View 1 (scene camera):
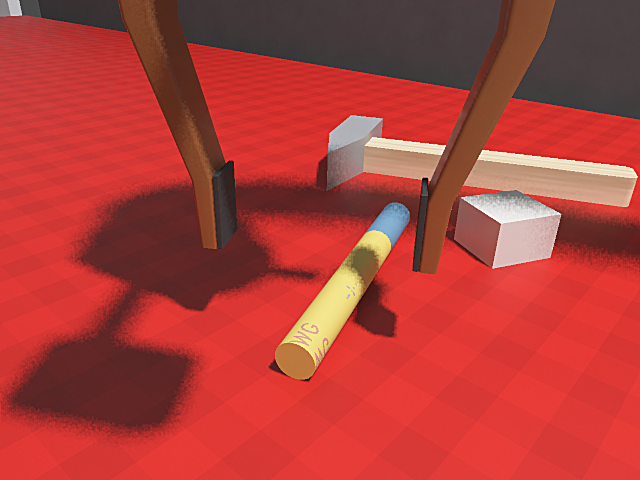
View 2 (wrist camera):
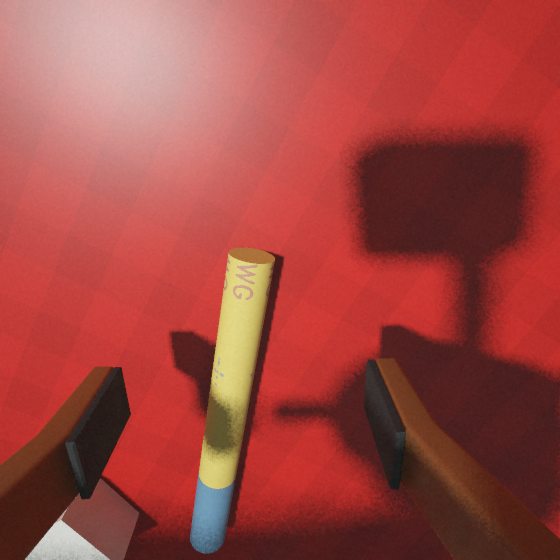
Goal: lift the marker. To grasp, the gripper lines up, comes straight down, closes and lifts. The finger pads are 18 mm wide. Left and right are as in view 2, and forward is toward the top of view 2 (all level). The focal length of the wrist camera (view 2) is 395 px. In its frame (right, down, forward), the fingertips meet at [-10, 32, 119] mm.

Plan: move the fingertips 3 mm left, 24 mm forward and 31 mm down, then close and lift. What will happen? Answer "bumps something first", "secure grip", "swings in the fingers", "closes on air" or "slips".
secure grip

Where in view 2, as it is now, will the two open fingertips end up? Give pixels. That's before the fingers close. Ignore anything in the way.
[138, 279] and [342, 273]
